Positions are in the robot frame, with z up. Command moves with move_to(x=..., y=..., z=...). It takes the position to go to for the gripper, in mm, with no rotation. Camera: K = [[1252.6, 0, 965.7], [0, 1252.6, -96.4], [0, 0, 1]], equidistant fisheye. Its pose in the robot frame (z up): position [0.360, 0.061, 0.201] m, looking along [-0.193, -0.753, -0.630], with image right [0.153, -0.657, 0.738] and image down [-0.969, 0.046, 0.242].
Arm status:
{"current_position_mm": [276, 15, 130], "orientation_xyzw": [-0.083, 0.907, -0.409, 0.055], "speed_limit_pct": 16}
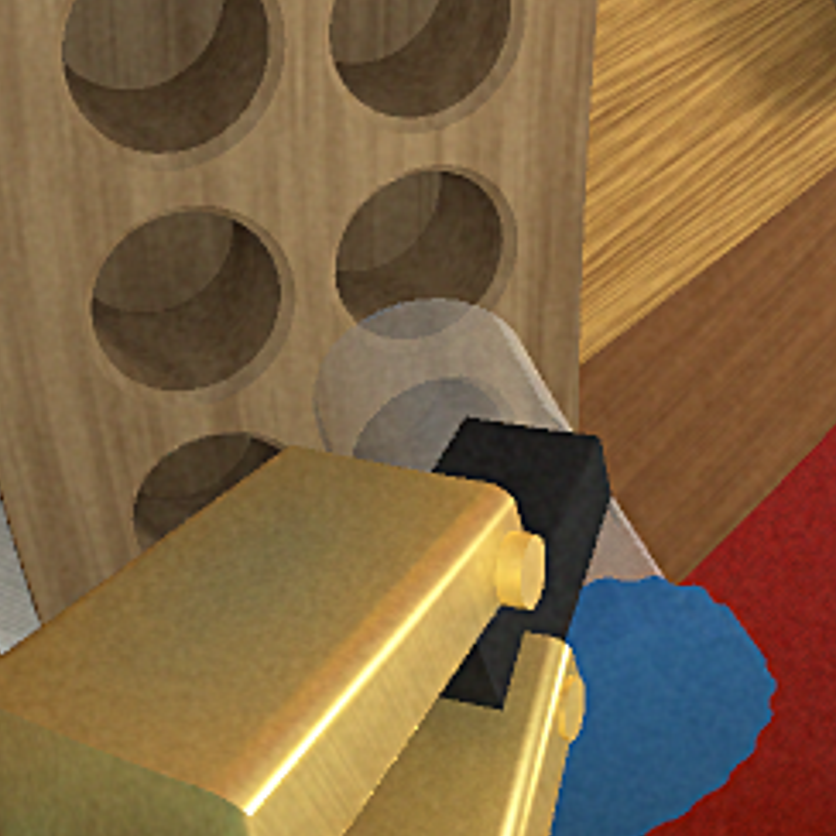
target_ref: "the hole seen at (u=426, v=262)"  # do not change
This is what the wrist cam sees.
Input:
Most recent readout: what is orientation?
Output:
[-0.083, 0.907, -0.409, 0.055]

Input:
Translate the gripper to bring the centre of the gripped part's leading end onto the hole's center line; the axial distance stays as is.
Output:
move_to(x=269, y=-3, z=130)
